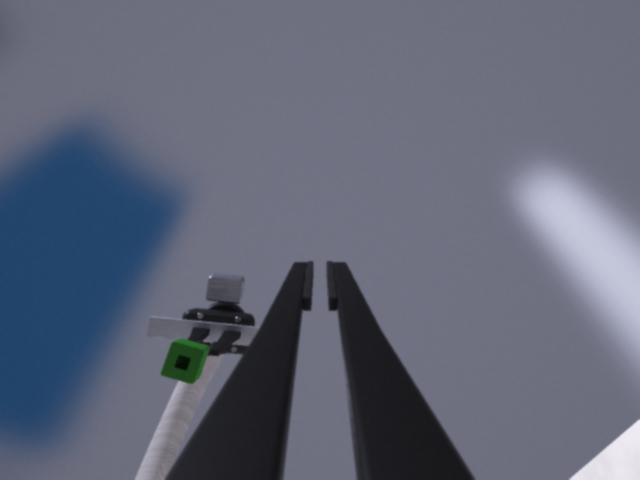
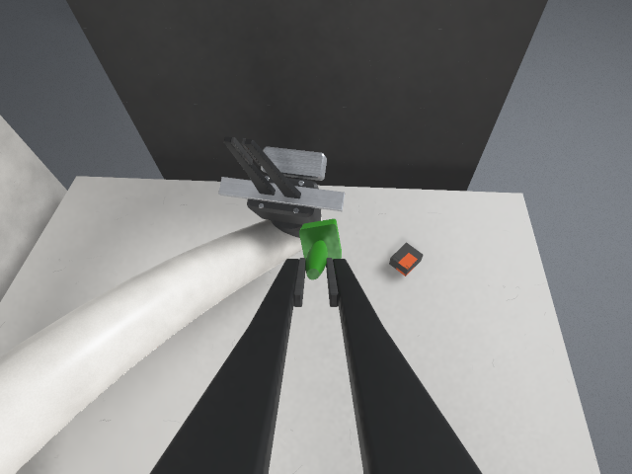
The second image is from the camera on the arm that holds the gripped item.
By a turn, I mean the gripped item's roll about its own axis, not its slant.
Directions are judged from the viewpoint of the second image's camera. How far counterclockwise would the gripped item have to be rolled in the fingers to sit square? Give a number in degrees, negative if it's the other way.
-10

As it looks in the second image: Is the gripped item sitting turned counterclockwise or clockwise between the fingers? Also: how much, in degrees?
Counterclockwise, 10°

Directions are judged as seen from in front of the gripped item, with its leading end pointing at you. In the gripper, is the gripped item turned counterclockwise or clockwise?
Clockwise

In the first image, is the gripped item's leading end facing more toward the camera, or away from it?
Toward
